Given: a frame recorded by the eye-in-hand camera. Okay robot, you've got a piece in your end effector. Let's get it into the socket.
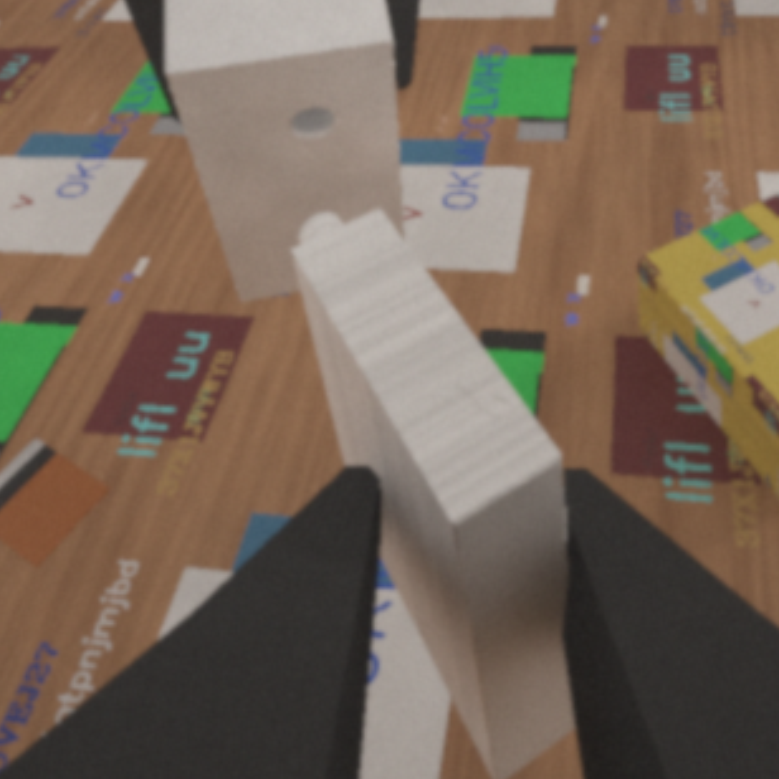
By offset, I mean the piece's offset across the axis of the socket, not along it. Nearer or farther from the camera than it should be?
nearer
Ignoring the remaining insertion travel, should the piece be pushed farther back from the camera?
Yes.
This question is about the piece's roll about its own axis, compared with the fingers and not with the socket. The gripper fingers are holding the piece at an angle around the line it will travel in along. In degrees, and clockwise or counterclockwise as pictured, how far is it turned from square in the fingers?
8 degrees, counterclockwise
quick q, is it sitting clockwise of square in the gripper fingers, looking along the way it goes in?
no
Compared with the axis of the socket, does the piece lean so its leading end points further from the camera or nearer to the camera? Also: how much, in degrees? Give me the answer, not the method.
further, 18°
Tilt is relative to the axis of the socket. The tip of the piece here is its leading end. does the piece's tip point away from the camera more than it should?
yes
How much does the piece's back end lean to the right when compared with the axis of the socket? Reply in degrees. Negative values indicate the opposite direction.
18
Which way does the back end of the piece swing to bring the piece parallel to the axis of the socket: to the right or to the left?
left
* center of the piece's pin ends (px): (340, 325)
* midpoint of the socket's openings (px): (324, 190)
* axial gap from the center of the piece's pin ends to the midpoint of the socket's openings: 32.7 mm
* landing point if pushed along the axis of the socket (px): (320, 168)
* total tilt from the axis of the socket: 25°
